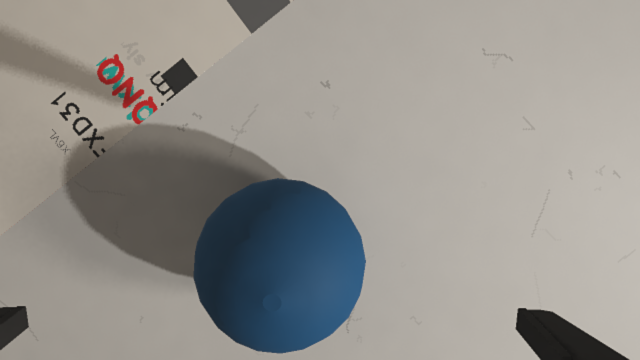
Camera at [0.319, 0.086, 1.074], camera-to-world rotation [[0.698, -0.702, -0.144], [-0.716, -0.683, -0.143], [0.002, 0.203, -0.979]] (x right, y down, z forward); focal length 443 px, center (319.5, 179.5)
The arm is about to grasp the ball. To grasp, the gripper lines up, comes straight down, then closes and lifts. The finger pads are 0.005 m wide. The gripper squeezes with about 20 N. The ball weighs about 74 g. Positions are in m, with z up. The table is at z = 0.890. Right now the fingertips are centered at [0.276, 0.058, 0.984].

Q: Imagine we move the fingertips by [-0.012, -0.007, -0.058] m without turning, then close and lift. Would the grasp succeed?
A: Yes.
